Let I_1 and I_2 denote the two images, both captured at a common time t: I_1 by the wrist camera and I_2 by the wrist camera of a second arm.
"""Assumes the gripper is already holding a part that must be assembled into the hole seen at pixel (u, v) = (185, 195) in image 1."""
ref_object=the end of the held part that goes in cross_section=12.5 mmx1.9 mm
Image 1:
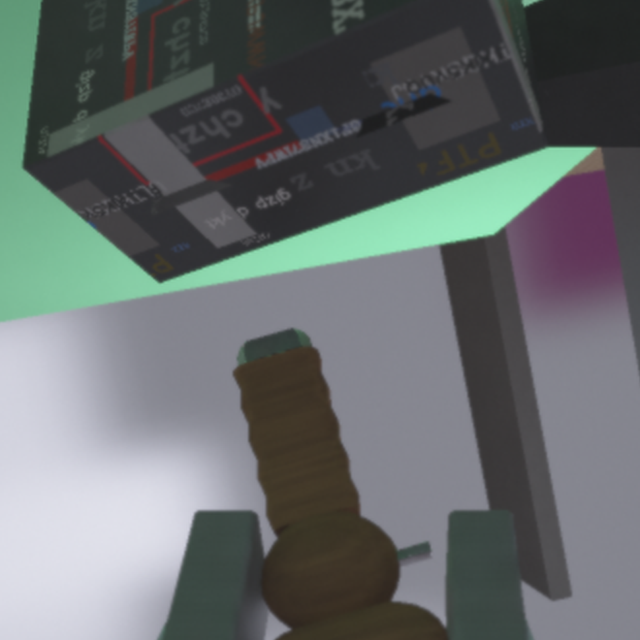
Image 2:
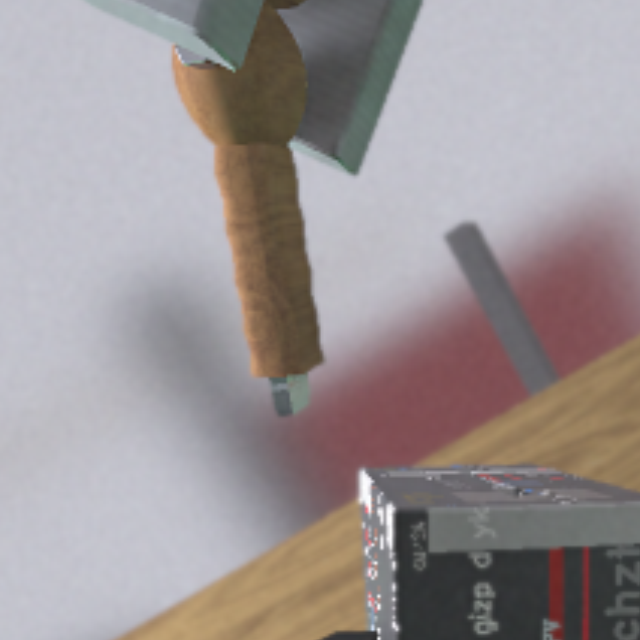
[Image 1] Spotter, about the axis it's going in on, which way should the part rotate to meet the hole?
Counterclockwise
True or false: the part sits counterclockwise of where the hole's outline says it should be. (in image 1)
False.
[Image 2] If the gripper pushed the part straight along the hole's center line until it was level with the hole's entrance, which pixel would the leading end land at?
(300, 475)
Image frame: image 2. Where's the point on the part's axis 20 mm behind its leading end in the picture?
(272, 261)
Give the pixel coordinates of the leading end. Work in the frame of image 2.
(296, 409)
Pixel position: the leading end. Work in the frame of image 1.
(269, 337)
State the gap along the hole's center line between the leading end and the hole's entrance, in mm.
9.5
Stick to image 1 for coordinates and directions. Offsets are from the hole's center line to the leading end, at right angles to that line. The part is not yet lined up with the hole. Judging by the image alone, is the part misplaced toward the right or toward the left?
Toward the right
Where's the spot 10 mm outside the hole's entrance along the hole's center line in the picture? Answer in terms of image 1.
(184, 252)
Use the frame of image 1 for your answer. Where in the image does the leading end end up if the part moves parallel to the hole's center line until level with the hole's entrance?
(268, 288)
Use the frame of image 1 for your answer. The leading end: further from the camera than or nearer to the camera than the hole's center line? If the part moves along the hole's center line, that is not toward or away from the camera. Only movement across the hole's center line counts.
Further
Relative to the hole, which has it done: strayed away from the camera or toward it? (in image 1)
away
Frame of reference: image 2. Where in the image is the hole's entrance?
(466, 471)
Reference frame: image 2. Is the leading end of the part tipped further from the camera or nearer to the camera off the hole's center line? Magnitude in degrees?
10° further
